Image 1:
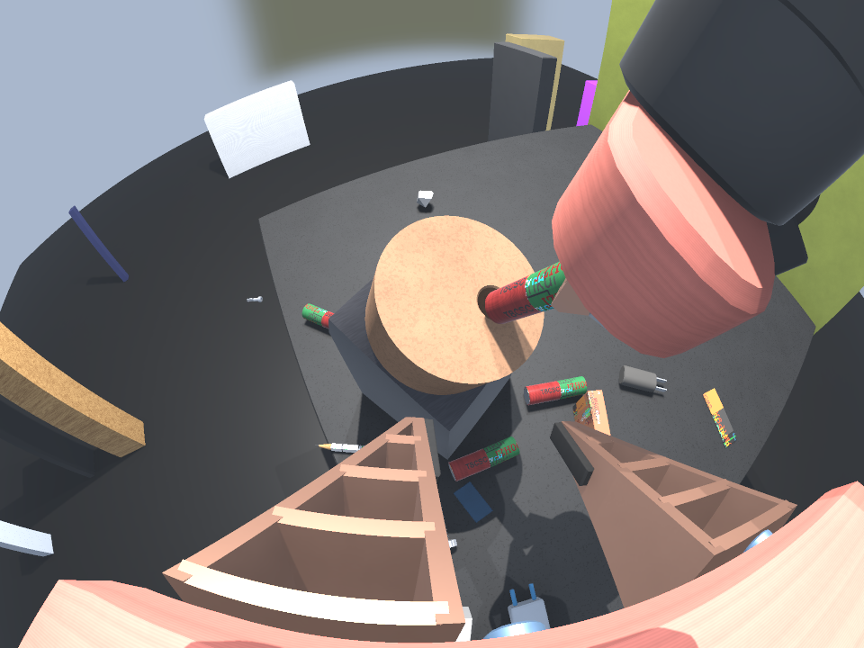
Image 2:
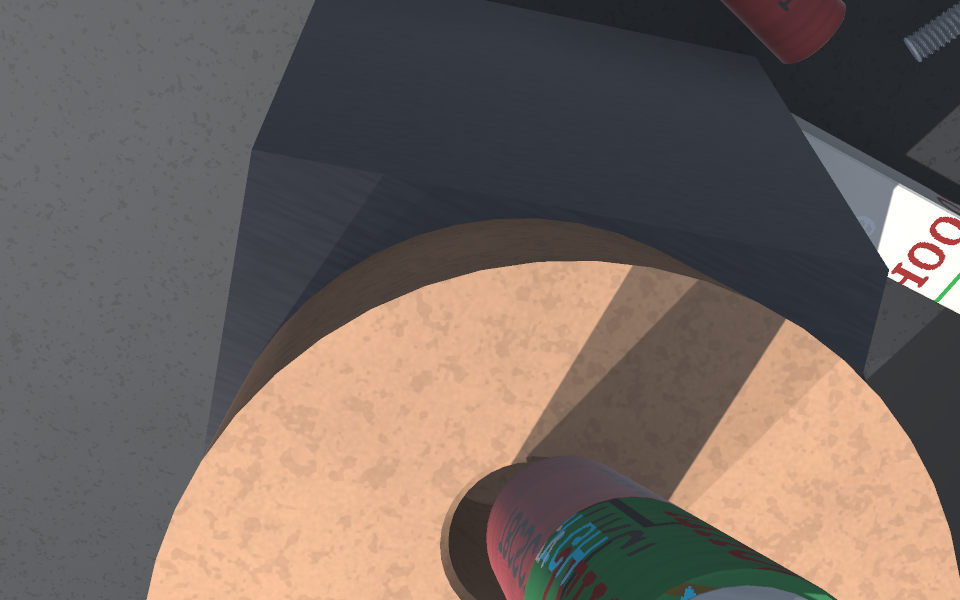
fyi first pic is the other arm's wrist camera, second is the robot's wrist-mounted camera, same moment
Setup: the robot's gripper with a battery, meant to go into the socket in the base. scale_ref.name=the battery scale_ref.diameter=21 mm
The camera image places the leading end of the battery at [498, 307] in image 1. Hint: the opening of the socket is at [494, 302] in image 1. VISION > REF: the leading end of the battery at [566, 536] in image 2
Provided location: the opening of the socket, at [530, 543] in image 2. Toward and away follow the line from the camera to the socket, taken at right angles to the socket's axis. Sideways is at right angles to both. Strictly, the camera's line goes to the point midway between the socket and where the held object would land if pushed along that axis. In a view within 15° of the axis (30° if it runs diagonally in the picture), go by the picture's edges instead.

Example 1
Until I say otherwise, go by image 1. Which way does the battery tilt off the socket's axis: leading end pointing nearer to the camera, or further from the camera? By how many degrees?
nearer, 4 degrees

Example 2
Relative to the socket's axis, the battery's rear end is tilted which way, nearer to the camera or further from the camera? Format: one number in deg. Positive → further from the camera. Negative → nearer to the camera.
4

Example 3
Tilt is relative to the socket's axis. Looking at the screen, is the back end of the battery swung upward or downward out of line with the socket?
downward

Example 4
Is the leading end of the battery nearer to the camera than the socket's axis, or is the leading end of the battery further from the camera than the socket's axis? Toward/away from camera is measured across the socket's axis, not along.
nearer

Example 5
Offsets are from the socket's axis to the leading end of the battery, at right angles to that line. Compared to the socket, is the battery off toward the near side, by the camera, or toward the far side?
Toward the near side, 2.9 mm.
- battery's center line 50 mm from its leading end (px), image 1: [557, 285]
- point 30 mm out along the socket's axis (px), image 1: [517, 283]
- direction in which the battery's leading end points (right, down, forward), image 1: [-0.44, 0.18, 0.88]
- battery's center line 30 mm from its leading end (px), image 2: [616, 589]
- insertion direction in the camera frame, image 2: [-0.08, -0.17, 0.98]
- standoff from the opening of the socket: 4.6 mm
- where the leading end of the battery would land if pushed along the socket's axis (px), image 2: [561, 522]
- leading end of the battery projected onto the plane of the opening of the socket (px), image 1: [495, 310]
